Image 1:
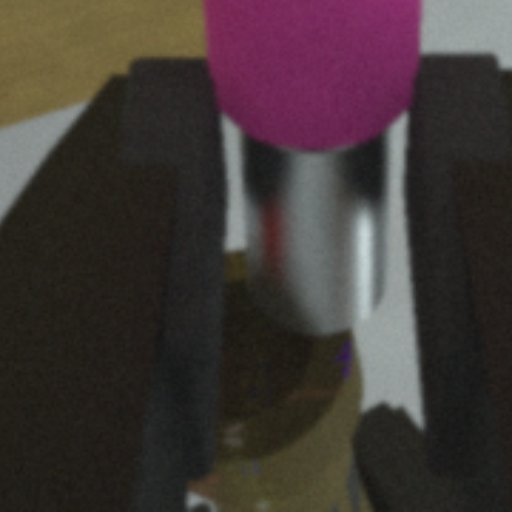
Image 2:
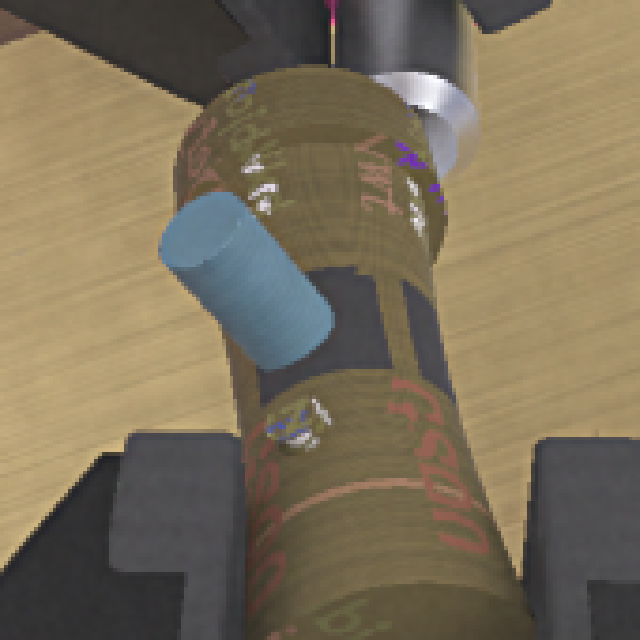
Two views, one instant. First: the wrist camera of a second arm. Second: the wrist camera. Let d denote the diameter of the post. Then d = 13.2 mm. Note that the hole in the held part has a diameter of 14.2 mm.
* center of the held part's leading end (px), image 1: [238, 346]
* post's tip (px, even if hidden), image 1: [317, 287]
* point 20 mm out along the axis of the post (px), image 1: [319, 412]
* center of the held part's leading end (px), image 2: [302, 171]
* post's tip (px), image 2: [404, 148]
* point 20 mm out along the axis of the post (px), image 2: [405, 309]
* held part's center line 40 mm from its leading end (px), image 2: [372, 555]
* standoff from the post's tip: 3.0 mm
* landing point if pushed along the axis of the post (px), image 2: [304, 149]
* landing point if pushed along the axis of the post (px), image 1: [237, 325]
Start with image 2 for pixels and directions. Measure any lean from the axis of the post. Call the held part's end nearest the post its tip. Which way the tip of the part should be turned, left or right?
It should be turned to the right.
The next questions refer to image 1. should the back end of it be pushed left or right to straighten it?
left
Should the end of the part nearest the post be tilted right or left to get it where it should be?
right
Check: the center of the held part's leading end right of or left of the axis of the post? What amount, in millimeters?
left, 7.7 mm
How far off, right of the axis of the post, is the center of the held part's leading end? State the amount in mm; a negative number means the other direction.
-7.7
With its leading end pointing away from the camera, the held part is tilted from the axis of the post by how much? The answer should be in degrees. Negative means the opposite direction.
-5
